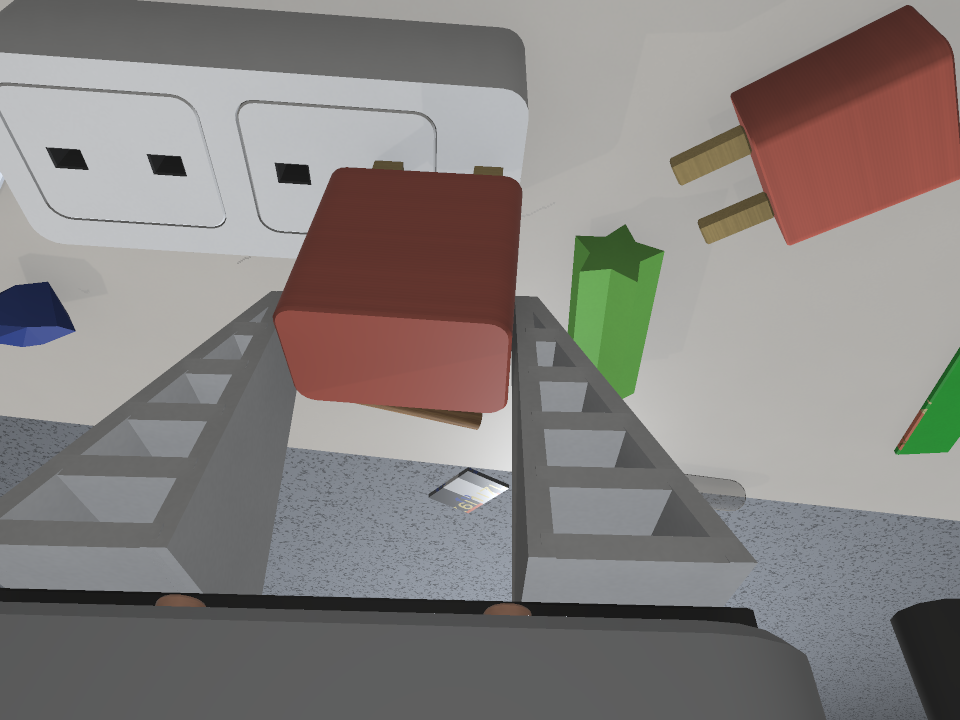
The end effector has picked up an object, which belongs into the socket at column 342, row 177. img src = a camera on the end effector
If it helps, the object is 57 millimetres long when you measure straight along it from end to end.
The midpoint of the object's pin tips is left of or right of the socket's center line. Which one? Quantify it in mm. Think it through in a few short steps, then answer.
Tip at [439, 170], socket at [342, 177]
Gap along the axis ≈ 1.1 mm
Pushed straight in, it lands at [439, 167]
Its miss has a component of 94.0 px right
Scale that way ≈ 4.53 px/mm
Offset = 94.0 / 4.53 = 20.8 mm
=> right, 20.8 mm

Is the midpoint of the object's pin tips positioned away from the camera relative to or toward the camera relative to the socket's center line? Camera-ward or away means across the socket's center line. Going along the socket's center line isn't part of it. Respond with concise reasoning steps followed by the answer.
Tip at [439, 170], socket at [342, 177]
Gap along the axis ≈ 1.1 mm
Pushed straight in, it lands at [439, 167]
Its miss has a component of 32.1 px toward the camera
Scale that way ≈ 3.82 px/mm
Offset = 32.1 / 3.82 = 8.4 mm
=> toward

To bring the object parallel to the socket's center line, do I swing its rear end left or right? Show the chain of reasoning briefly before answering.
Tip at [439, 170]
50 mm back along its center line: [402, 333]
If it were straight, that would be at [421, 334]
The difference has a component of 18.9 px left
At about 5.86 px/mm, that's 18.9 / 5.86 = 3.2 mm
Its rear end leans asin(3.2 / 50) = 4° that way, so its tip points right
=> right

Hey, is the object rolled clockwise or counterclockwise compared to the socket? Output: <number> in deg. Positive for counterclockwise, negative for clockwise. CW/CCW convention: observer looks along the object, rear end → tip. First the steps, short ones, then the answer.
Across its tip, its midline runs from [376, 167] to [503, 174]
Matched to the socket, that would run from [376, 163] to [502, 177]
So it's rolled about 3° counterclockwise
=> 3

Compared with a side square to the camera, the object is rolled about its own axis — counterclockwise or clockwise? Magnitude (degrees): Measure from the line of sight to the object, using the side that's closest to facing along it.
counterclockwise, 13 degrees

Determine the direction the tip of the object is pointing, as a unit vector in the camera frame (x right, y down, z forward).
[0.09, -0.75, 0.66]

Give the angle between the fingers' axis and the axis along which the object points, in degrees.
4 degrees
